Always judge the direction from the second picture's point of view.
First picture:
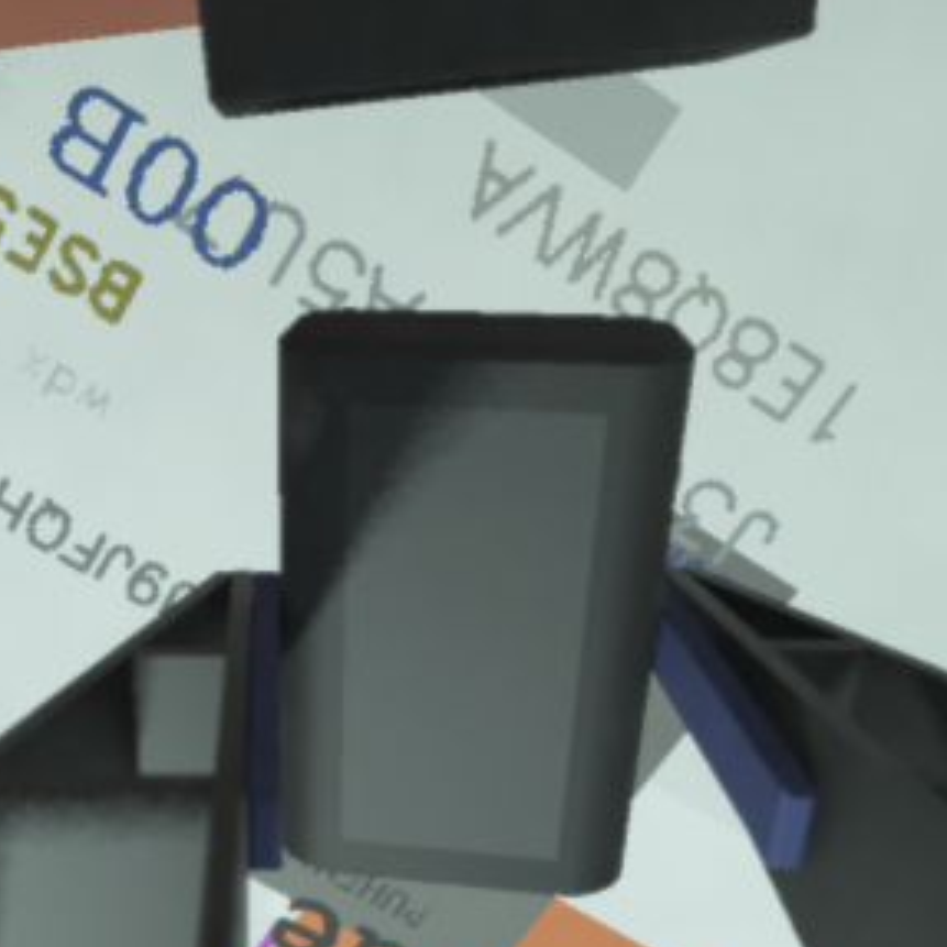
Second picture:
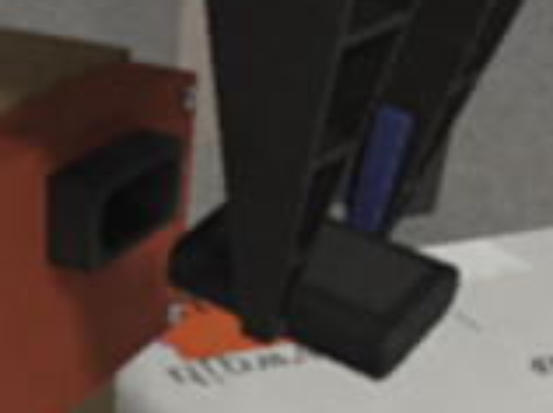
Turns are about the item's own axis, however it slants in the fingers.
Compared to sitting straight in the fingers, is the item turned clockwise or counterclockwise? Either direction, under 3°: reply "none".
Counterclockwise
